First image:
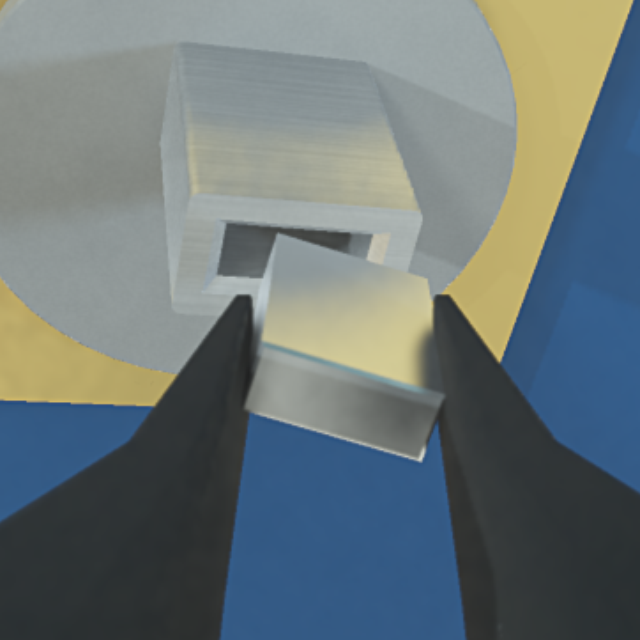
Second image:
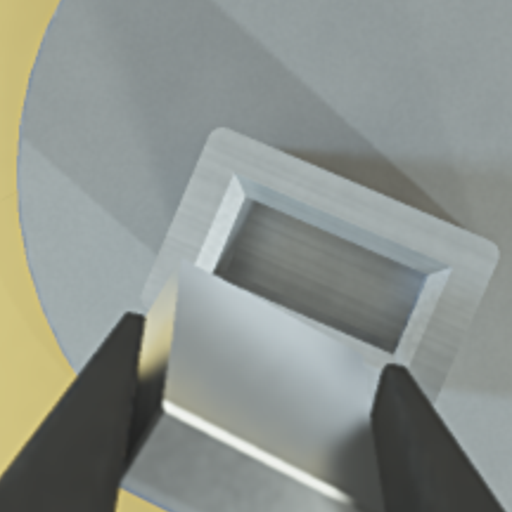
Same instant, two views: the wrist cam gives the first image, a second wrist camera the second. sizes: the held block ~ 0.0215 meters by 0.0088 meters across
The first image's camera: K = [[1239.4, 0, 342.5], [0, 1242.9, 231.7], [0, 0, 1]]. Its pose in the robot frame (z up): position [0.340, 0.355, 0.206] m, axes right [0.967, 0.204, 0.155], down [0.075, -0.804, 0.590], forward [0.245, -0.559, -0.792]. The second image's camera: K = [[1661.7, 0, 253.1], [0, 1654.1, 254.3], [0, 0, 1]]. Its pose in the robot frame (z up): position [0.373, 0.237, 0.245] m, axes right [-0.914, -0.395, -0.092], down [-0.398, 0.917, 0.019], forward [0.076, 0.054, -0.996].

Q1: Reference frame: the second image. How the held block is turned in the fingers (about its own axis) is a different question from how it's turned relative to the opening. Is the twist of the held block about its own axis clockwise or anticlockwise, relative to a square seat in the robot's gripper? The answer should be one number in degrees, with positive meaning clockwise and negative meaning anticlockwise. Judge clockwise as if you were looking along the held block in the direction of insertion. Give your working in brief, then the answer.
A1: Across its leading end, its midline runs from (164, 293) to (336, 384)
Square in the fingers, that would run from (154, 320) to (348, 358)
So it's rolled about 18° clockwise
Answer: 18
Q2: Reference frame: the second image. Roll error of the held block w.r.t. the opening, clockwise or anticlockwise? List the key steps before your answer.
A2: Across its leading end, its midline runs from (164, 293) to (336, 384)
Matched to the opening, that would run from (159, 304) to (342, 374)
So it's rolled about 7° clockwise
Answer: clockwise
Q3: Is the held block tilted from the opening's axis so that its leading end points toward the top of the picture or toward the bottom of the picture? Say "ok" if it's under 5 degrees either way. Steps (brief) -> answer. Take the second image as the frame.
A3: Leading end at (251, 339)
30 mm back along its center line: (251, 472)
If it were straight, that would be at (219, 363)
The difference has a component of 110.1 px toward the bottom of the picture
At about 11.57 px/mm, that's 110.1 / 11.57 = 9.5 mm
Its rear end leans asin(9.5 / 30) = 18° that way, so its leading end points toward the top of the picture
Answer: up
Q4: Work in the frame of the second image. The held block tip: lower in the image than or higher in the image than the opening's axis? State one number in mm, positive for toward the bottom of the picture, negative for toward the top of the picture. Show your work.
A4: Leading end at (251, 339), opening at (318, 275)
Gap along the axis ≈ 14.7 mm
Pushed straight in, it lands at (263, 330)
Its miss has a component of 54.5 px toward the bottom of the picture
Scale that way ≈ 8.89 px/mm
Offset = 54.5 / 8.89 = 6.1 mm
Answer: 6.1
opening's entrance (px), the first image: (296, 263)
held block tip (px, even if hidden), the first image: (343, 283)
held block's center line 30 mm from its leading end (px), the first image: (343, 380)
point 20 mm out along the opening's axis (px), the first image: (314, 351)
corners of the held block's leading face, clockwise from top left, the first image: (280, 236), (422, 279), (404, 329), (263, 286)
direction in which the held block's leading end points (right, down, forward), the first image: [0.00, -0.34, 0.94]
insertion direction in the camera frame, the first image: [-0.16, -0.59, 0.79]
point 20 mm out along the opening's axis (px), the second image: (307, 282)
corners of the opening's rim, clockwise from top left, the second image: (243, 195), (429, 275), (393, 356), (209, 276)
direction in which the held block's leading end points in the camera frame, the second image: [0.00, -0.34, 0.94]
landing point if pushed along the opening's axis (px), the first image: (327, 221)
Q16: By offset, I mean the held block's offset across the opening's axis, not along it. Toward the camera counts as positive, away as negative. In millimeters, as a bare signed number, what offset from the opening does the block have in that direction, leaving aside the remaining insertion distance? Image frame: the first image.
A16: 6.4
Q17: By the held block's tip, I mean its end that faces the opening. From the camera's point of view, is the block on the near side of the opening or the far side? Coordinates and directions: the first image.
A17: The near side.
